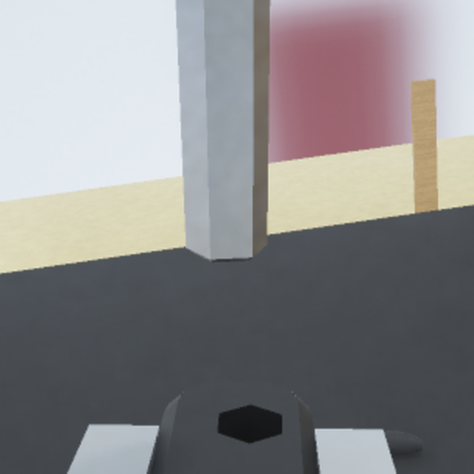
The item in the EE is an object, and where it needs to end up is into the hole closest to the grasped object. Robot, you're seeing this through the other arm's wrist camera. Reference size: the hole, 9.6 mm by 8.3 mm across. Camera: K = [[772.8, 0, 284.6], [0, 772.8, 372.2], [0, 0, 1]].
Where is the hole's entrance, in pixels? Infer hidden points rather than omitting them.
(250, 423)
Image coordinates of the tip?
(227, 250)
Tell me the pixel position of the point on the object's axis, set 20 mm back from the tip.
(224, 63)
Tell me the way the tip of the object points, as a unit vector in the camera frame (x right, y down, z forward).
[-0.02, 0.88, 0.48]
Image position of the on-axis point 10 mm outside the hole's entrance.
(251, 354)
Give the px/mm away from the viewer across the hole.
4.1
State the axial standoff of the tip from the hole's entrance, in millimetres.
23.8 mm
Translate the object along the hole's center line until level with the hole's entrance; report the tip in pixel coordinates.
(227, 427)
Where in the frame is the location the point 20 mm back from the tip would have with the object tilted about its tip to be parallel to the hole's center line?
(226, 62)
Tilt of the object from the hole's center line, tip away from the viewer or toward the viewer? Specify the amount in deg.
Away, 1 degree
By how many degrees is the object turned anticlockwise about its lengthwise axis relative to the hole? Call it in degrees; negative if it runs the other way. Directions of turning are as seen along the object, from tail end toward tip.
-20
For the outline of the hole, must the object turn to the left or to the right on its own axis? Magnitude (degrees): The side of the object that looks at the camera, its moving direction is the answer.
Right, 20 degrees
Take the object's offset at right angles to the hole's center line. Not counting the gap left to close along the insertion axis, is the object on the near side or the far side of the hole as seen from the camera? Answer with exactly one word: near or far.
near
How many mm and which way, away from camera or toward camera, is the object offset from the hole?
1.0 mm toward the camera.
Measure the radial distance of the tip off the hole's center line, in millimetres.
3.1 mm
